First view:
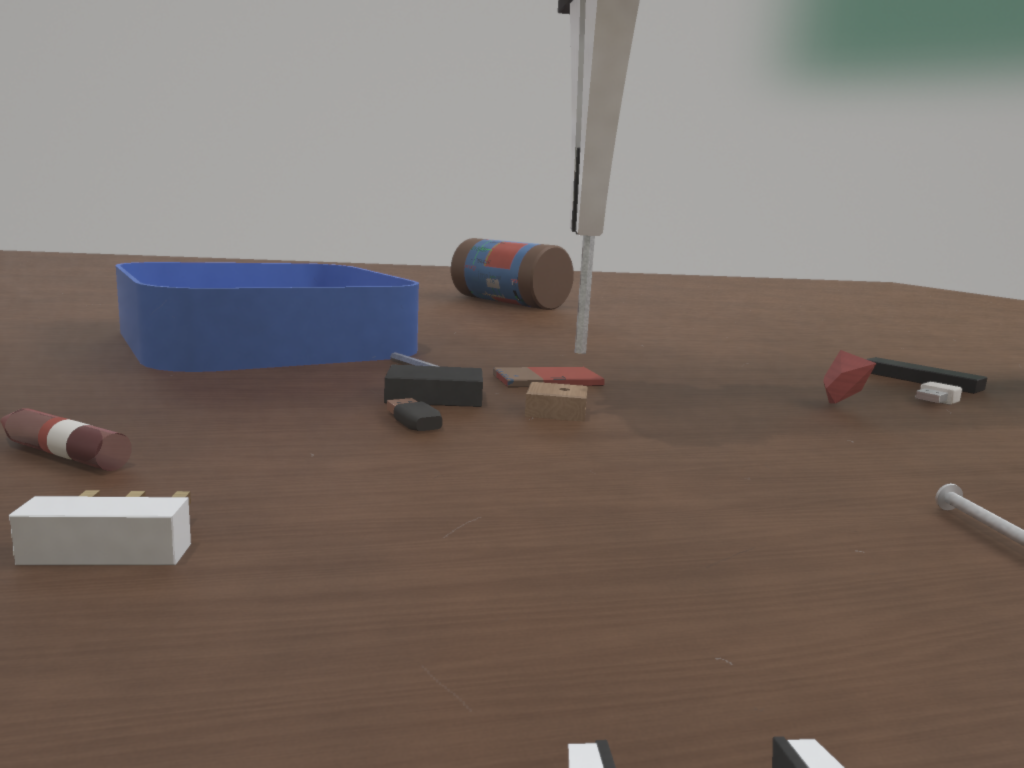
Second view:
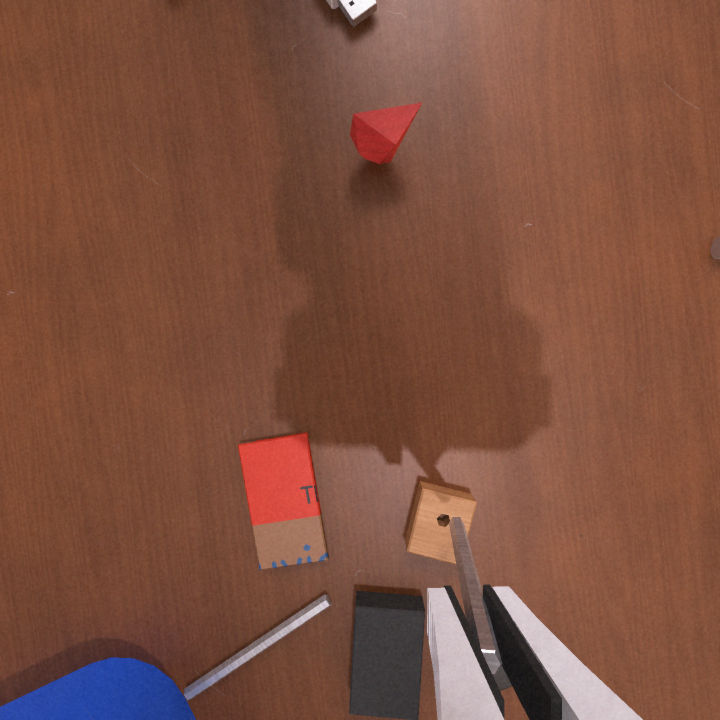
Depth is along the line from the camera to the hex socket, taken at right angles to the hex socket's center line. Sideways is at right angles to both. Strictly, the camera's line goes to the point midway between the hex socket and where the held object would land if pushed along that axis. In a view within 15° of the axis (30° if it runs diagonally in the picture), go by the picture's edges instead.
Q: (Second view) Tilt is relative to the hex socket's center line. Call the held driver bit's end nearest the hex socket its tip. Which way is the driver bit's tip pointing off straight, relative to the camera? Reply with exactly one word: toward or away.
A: away
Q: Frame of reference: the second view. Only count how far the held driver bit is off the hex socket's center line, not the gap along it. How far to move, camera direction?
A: 4.3 mm away from the camera.
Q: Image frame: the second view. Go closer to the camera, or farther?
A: Farther.
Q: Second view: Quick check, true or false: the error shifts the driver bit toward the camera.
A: True
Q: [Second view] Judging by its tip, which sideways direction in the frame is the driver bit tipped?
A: Right
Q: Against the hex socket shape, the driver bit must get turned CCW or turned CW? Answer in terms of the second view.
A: CW
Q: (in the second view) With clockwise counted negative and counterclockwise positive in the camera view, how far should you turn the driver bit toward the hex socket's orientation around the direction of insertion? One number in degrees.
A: -13°
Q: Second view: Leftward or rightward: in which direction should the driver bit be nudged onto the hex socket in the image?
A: Leftward
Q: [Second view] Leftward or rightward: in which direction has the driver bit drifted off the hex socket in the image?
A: Rightward
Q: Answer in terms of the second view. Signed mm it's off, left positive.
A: -4.0 mm
